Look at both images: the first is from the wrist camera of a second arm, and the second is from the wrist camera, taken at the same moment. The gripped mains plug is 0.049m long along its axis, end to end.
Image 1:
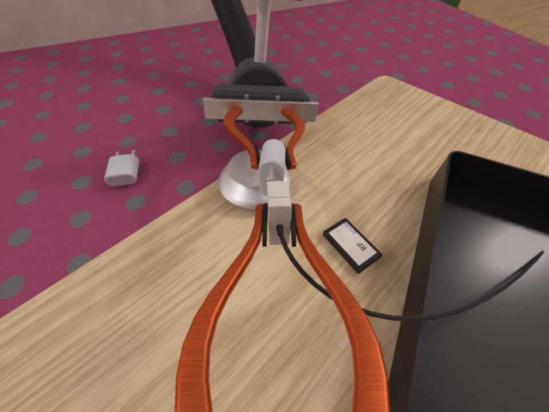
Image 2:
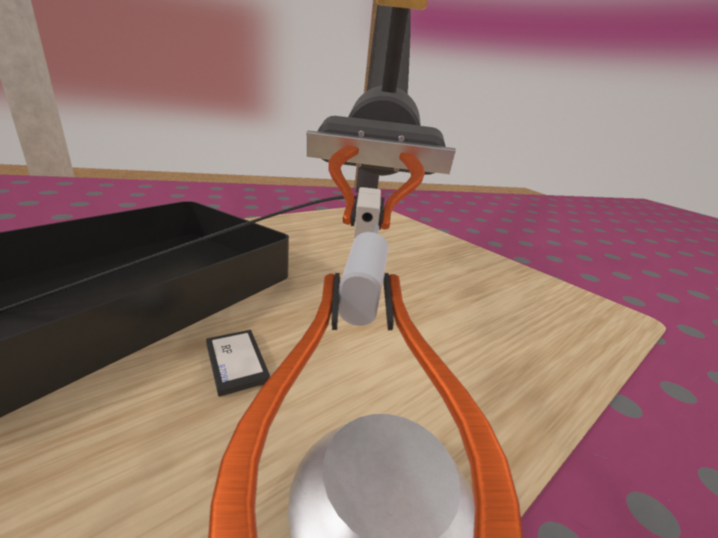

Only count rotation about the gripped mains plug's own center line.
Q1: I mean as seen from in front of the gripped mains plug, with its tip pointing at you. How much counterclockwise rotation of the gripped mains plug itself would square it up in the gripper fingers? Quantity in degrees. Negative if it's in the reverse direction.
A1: -5

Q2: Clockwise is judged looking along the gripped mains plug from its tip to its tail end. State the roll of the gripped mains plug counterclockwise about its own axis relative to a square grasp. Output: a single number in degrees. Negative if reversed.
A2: 5
